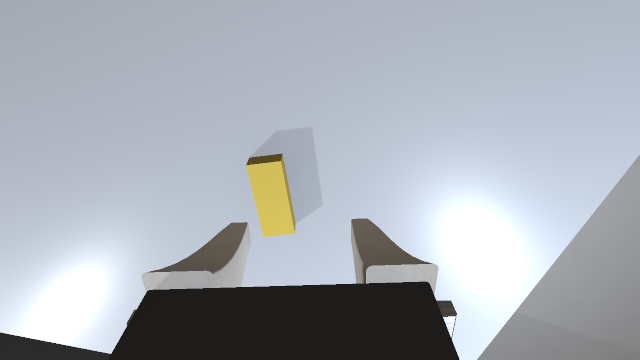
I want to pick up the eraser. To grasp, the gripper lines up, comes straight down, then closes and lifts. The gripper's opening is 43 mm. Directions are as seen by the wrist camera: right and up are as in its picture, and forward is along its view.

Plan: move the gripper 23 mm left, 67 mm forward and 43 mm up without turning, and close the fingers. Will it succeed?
No

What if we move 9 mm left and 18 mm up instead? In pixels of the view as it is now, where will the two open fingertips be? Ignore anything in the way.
(227, 190) and (328, 187)

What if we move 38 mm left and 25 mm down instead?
(161, 292) and (262, 289)
